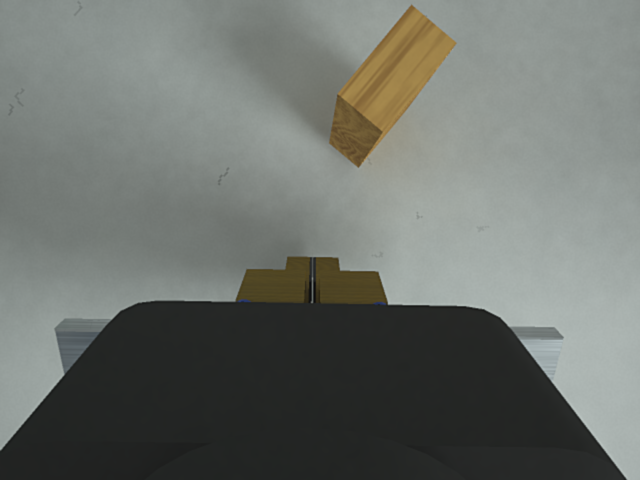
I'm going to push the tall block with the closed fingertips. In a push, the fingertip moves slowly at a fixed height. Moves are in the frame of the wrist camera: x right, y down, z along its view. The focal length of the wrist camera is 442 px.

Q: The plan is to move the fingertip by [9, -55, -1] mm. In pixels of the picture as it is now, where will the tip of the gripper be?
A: [337, 129]

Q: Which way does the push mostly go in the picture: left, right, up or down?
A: up

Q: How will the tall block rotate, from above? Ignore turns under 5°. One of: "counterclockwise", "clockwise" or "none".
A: clockwise
